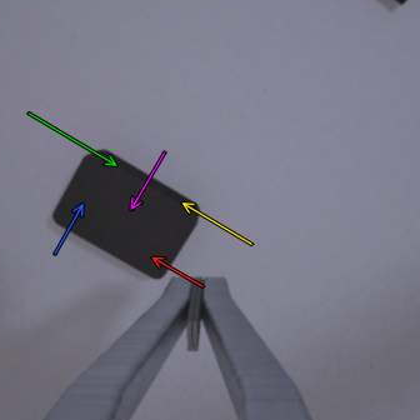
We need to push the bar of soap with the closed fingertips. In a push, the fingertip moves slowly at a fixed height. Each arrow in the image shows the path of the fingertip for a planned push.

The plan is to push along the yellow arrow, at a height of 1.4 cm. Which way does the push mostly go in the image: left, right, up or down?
left

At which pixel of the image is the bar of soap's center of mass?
(129, 213)

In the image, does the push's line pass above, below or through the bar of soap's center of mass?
Above it

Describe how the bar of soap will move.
It slides, and turns counterclockwise by about 15° (seen from above).
